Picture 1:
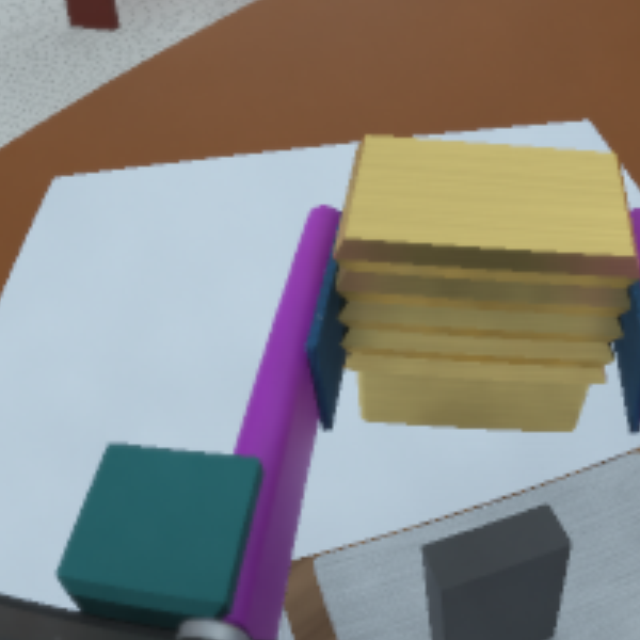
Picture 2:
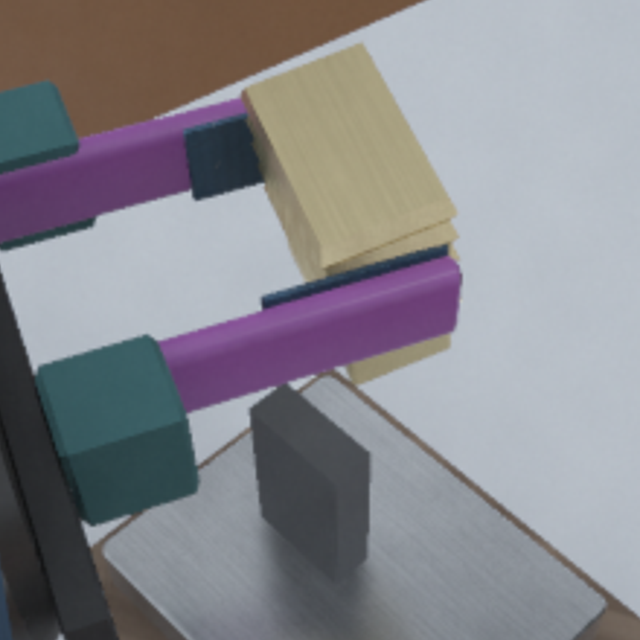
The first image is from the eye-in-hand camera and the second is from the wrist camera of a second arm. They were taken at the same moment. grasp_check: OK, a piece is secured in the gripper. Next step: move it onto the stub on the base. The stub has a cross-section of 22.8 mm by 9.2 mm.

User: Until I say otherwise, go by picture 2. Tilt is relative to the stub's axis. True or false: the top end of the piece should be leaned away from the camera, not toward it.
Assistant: True
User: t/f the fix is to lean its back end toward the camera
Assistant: false
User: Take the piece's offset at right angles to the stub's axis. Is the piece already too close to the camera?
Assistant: No
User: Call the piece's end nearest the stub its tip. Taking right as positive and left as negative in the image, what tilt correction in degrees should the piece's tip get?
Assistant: -6.3°
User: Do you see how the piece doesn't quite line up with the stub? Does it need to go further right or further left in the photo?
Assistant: It needs to go further left.
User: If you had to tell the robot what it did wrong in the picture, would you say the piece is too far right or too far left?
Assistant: I'd say it's too far right.
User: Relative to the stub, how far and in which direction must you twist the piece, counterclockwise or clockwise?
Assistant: Twist it 23.0° counterclockwise.
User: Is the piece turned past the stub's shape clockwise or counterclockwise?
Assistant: clockwise
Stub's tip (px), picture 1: (496, 545)
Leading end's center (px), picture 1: (469, 380)
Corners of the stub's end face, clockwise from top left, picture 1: (420, 545), (548, 502), (572, 543), (440, 590)
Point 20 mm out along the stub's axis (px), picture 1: (499, 473)
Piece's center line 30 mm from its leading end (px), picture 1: (486, 236)
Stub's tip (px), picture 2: (309, 431)
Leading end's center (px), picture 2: (368, 295)
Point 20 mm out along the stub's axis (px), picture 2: (305, 360)
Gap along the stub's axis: 26 mm
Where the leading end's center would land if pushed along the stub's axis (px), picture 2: (366, 392)
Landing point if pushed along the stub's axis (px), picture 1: (470, 483)
